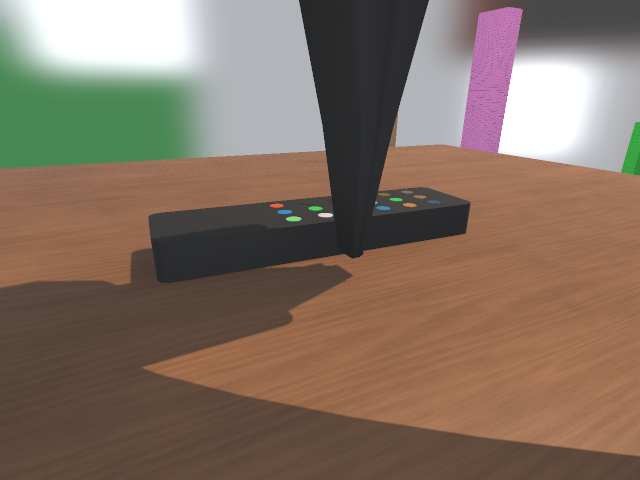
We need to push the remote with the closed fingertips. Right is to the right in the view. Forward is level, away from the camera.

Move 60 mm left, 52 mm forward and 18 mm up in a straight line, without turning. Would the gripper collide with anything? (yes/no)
yes
